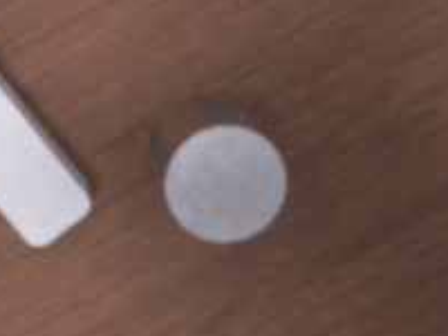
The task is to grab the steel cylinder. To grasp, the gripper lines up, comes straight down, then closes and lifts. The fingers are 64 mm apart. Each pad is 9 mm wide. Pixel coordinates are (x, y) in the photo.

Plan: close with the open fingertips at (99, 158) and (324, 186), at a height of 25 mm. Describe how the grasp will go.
It's held firmly, and lifts cleanly.
